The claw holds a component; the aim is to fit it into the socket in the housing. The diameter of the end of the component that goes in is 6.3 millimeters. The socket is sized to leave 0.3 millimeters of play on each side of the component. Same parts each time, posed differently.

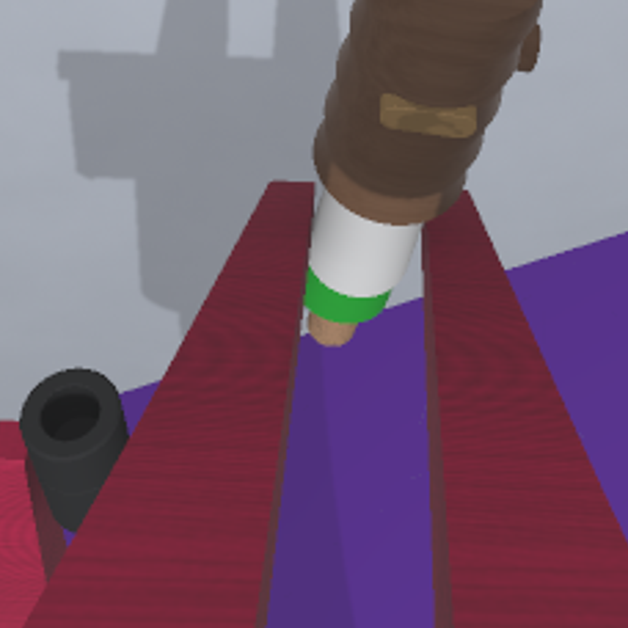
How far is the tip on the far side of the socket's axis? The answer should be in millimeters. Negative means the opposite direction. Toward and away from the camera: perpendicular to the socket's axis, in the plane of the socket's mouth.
4
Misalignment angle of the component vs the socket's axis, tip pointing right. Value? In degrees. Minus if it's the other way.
-9
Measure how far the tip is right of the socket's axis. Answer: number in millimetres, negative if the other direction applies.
32
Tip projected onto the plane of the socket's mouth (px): (330, 332)

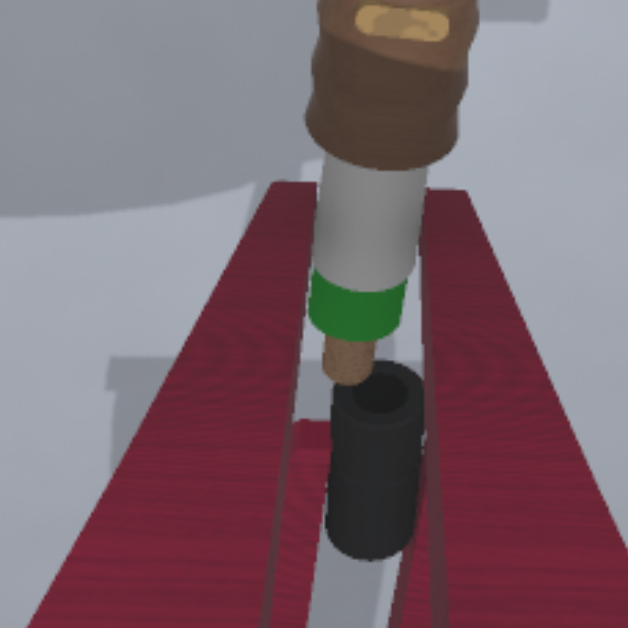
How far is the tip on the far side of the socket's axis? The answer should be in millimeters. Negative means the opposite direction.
0
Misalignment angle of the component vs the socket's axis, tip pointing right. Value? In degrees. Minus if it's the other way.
-4
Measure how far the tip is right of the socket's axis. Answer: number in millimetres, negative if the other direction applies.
-4
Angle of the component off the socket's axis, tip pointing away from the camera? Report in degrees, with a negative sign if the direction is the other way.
3
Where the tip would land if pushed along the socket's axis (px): (345, 386)

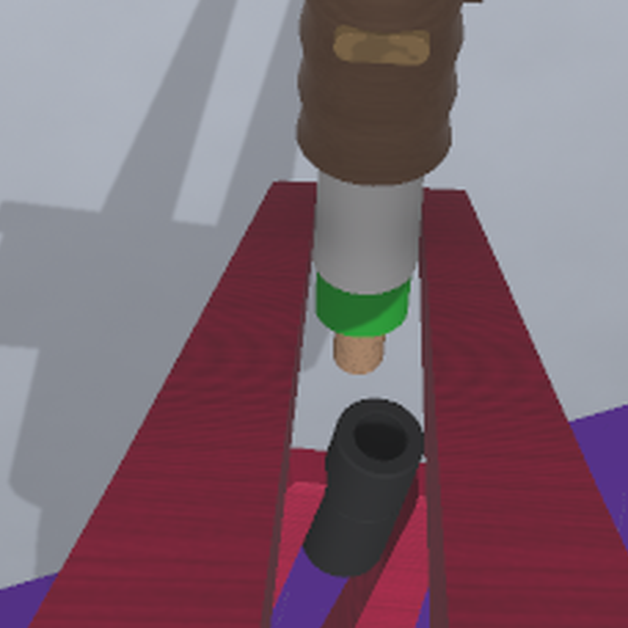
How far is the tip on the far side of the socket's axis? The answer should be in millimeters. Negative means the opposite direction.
2
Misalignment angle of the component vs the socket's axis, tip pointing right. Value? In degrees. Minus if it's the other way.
9
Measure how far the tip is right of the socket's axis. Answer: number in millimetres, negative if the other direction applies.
-6
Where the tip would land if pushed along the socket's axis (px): (340, 407)

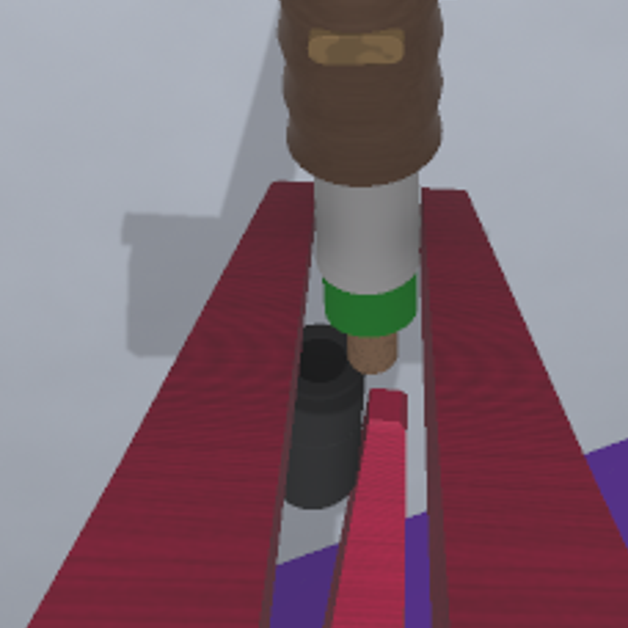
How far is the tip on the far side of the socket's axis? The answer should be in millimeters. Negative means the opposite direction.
-1
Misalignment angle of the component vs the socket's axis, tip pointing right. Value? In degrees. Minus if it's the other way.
4
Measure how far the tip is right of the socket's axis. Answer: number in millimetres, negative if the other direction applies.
7
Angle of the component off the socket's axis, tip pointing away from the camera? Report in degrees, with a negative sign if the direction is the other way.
0
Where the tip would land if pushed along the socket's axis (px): (371, 366)

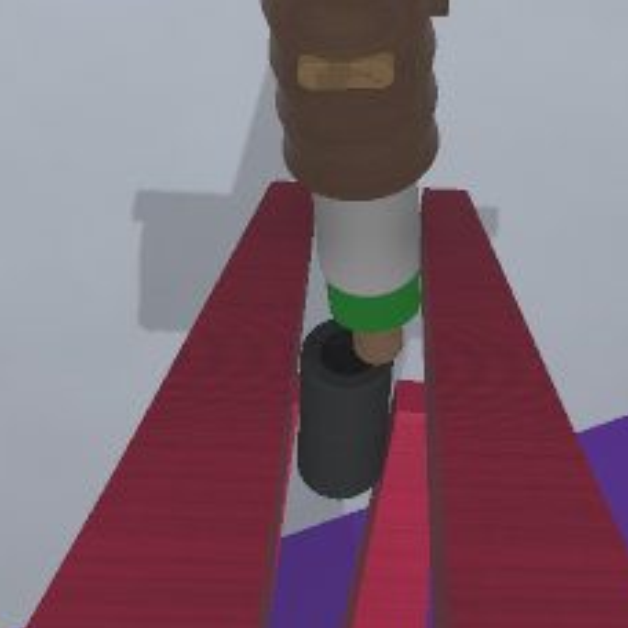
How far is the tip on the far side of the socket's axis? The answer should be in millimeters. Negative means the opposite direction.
0
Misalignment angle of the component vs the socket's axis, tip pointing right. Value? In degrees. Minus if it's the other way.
6
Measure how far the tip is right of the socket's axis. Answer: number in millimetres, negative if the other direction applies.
4
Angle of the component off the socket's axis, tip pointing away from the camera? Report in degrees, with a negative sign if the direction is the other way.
4
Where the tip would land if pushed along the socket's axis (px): (378, 353)

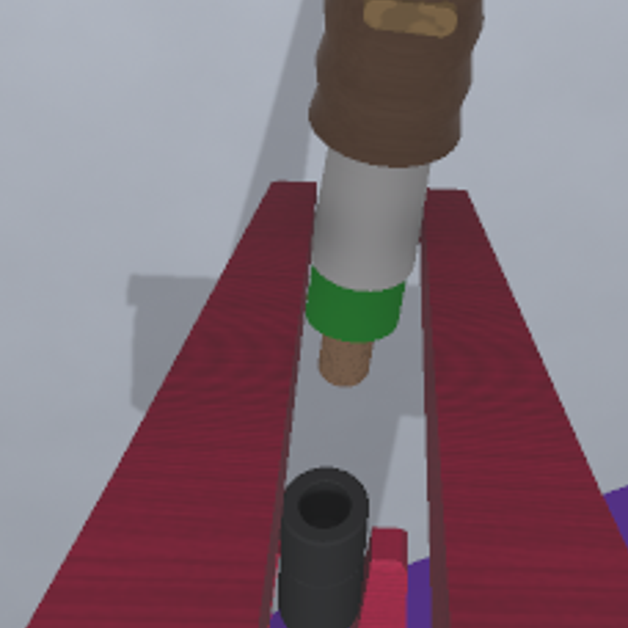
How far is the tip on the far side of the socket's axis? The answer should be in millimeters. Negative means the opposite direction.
1
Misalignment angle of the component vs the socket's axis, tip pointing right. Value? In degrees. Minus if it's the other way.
-5
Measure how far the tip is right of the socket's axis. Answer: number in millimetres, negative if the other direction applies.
1
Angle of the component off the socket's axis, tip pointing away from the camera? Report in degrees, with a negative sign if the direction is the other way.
-6
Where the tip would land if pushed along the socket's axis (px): (335, 497)
